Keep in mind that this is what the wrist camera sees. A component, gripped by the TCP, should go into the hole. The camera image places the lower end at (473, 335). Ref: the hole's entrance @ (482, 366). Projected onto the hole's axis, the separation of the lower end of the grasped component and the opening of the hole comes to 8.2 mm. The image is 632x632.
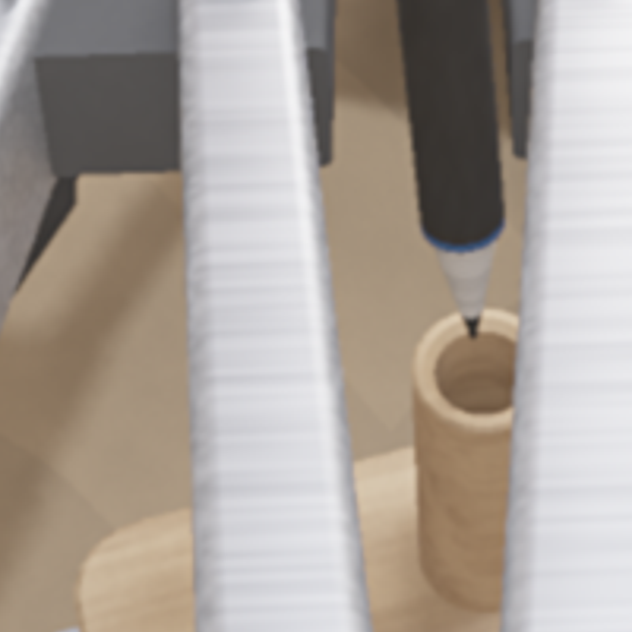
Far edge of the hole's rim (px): (482, 324)
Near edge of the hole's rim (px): (483, 409)
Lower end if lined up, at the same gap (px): (482, 311)
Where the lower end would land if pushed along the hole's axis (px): (474, 391)

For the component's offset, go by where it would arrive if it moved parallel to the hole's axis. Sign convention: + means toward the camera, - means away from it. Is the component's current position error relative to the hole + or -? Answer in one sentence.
The error is +.

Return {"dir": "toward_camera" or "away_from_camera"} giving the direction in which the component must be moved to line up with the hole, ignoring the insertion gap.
{"dir": "away_from_camera"}

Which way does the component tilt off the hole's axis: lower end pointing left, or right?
Right

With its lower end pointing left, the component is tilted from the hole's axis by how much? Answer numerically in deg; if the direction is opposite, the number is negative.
-3

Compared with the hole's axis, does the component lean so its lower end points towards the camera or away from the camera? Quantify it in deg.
Towards, 5°
